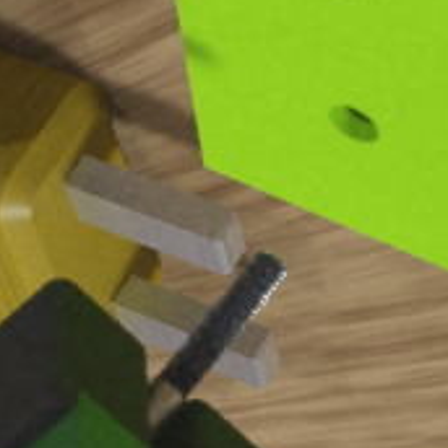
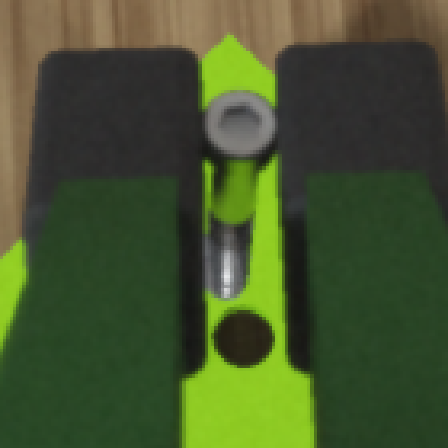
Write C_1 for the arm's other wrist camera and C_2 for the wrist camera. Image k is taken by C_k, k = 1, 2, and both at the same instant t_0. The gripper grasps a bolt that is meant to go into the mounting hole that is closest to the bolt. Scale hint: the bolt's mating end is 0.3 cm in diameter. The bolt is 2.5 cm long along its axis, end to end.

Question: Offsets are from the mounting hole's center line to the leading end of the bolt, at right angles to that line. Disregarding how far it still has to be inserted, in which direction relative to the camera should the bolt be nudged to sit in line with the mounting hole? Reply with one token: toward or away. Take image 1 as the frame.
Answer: toward

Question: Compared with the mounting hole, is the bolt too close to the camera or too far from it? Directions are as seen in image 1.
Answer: Too far

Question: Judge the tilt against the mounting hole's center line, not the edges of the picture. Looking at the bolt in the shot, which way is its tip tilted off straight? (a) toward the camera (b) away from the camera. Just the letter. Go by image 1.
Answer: a

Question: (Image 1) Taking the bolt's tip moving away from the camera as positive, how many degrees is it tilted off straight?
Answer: -7°

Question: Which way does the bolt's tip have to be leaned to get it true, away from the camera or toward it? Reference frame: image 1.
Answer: Away

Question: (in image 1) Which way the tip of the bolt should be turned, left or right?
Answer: It should be turned to the left.
